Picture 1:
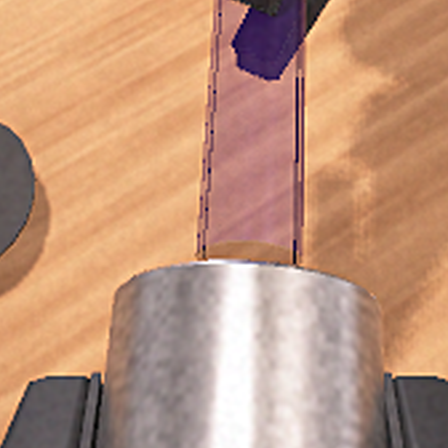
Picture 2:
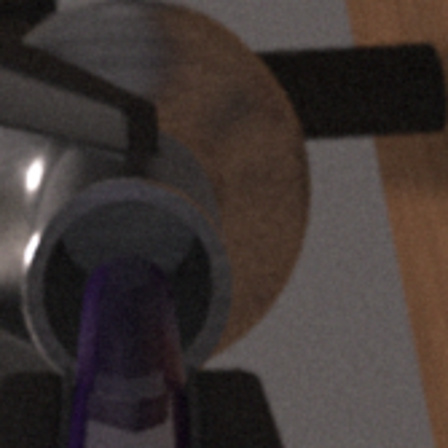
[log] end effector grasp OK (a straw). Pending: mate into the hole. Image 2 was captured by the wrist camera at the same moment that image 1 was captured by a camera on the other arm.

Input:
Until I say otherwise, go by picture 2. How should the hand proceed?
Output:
It's lined up and straight, so slide it straight in.

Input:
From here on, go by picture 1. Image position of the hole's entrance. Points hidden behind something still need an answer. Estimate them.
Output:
(247, 303)

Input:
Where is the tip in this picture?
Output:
(249, 258)

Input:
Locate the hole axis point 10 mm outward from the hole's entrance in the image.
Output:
(252, 196)

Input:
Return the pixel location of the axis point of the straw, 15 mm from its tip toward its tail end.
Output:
(255, 109)

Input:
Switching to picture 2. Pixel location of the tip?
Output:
(129, 301)

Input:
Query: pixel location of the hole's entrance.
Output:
(128, 288)

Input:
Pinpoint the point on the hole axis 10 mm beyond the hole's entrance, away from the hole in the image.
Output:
(129, 322)

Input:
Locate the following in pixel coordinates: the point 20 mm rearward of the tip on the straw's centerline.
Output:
(129, 379)

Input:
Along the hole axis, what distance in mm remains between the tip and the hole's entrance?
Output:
4 mm

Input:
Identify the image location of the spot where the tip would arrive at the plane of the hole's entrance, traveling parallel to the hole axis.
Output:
(128, 288)

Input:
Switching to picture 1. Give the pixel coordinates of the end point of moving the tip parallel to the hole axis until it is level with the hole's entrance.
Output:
(247, 303)
